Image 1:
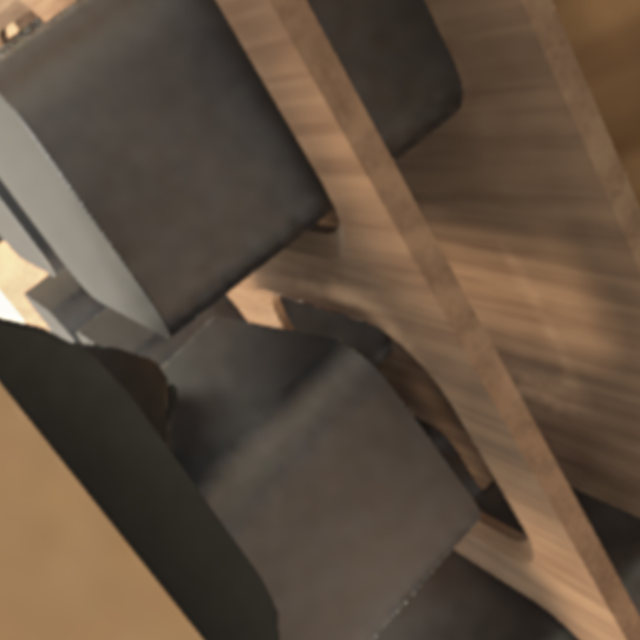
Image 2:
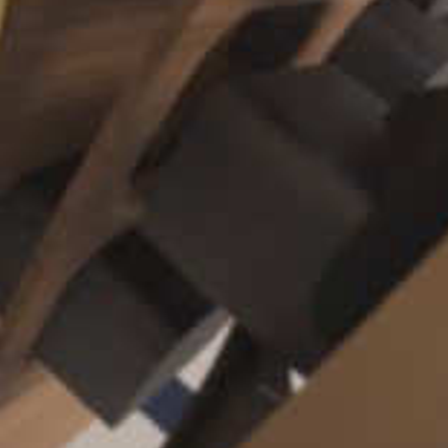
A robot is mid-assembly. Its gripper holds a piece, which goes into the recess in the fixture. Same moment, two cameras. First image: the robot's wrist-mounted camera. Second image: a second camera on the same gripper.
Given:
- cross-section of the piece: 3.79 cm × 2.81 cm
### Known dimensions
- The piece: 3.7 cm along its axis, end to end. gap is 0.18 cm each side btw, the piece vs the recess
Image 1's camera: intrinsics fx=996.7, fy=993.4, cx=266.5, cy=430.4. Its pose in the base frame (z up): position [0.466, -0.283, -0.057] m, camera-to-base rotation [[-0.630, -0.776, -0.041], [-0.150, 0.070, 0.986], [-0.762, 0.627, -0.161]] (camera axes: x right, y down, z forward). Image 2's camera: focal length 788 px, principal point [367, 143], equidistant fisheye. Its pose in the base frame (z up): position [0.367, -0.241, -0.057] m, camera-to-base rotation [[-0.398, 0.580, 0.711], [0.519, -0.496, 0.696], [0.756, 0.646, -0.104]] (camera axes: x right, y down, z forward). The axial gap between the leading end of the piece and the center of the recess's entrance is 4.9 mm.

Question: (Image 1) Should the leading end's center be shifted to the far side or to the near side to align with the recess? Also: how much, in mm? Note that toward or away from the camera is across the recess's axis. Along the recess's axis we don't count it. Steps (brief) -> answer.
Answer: Image 1: leading end at [336, 412], recess at [381, 418]
Image 2: leading end at [241, 142], recess at [243, 91]
Let g be the gap along the axis, d the offset away from image 1's camera, and s the offset downward in image 1
s ≈ -4.0 mm
In image 1 it looks 3.6 mm out along the axis: 0.97 g + 0.25 d = 3.6
In image 2 it looks 5.9 mm across the axis (down is positive): -0.81 d - 0.59 s = 5.9
Solving: g = 4.8 mm, d = -4.4 mm
So: far side, 4.4 mm

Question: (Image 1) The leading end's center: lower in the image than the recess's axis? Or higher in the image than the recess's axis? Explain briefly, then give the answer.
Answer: Leading end at [336, 412], recess at [381, 418]
Gap along the axis ≈ 4.9 mm
Pushed straight in, it lands at [367, 386]
Its miss has a component of 33.3 px toward the top of the picture
Scale that way ≈ 8.26 px/mm
Offset = 33.3 / 8.26 = 4.0 mm
So: higher

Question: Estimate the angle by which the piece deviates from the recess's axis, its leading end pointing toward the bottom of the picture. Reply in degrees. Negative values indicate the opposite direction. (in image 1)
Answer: -6

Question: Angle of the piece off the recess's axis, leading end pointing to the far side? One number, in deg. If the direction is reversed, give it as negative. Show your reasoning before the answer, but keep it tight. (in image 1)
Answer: Leading end at [336, 412]
10 mm back along its center line: [278, 472]
If it were straight, that would be at [271, 465]
The difference has a component of 0.6 px to the near side
At about 1.23 px/mm, that's 0.6 / 1.23 = 0.5 mm
Its tail end leans asin(0.5 / 10) = 3° that way, so its leading end points to the far side
So: 3

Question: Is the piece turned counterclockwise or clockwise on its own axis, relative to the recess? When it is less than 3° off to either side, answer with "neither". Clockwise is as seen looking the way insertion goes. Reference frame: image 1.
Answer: neither
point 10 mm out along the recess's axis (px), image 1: [320, 469]
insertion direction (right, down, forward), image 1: [0.76, -0.63, 0.16]
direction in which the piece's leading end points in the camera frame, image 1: [0.68, -0.70, 0.21]
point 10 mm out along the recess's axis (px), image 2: [292, 133]
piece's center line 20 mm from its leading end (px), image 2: [341, 225]
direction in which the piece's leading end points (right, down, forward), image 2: [-0.76, -0.61, 0.22]
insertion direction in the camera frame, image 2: [-0.76, -0.65, 0.10]
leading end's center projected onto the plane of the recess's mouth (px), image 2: [218, 121]
